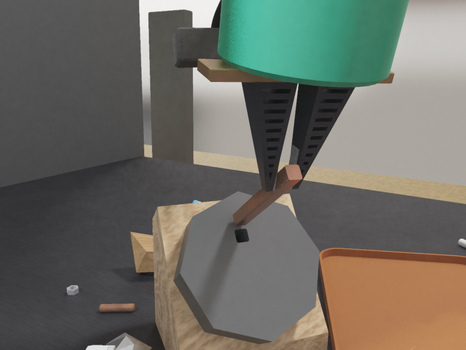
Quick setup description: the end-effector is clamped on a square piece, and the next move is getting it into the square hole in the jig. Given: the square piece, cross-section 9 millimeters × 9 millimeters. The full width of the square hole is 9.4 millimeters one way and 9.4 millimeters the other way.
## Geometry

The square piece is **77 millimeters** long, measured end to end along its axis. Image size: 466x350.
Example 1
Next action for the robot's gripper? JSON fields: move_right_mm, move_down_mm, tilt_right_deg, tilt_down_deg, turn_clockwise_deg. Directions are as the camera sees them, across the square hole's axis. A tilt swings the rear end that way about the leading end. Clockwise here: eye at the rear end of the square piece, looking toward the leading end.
{"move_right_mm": 2.7, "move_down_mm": 10.3, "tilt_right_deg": -4, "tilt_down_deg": 1, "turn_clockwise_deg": 0}
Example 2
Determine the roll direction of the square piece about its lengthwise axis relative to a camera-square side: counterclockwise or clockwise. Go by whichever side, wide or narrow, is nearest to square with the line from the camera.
clockwise
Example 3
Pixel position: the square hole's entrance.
x=241, y=235
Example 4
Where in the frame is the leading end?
x=239, y=219
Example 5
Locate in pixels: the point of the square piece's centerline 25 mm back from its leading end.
x=254, y=206
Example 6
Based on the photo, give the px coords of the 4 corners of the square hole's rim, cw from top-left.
x=234, y=229, x=246, y=228, x=249, y=241, x=237, y=243
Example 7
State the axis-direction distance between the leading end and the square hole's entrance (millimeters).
3.3
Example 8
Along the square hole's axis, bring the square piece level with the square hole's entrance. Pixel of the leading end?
x=238, y=221
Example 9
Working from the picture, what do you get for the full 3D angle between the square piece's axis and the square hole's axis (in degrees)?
4
